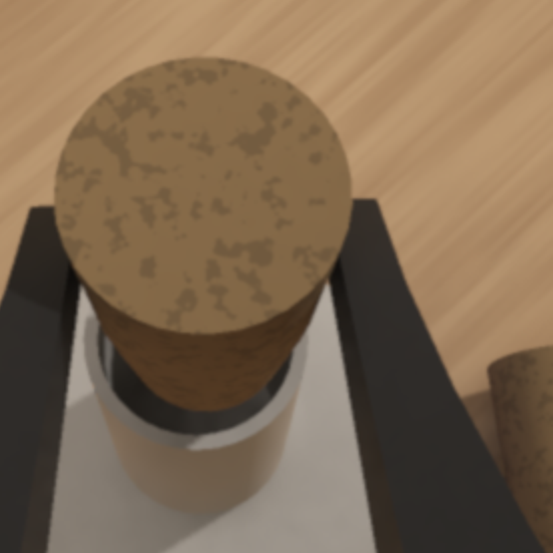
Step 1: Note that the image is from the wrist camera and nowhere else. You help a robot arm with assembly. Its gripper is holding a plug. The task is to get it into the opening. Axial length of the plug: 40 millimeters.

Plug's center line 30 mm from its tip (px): (203, 234)
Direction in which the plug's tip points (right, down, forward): [0.04, 0.36, 0.93]
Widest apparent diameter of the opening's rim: 197 px
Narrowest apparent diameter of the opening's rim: 188 px
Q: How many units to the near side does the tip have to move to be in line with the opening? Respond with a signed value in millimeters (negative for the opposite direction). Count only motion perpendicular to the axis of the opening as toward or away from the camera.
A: -0.4
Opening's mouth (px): (195, 337)
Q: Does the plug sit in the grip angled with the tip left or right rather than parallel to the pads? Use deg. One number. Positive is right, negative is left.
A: 0
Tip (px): (205, 333)
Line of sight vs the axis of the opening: 17°
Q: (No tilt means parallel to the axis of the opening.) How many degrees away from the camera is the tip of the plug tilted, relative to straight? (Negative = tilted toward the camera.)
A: 2°
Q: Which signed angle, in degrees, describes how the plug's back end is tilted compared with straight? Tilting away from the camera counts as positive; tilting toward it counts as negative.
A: -2°
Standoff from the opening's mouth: 2.8 mm
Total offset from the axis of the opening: 1.2 mm
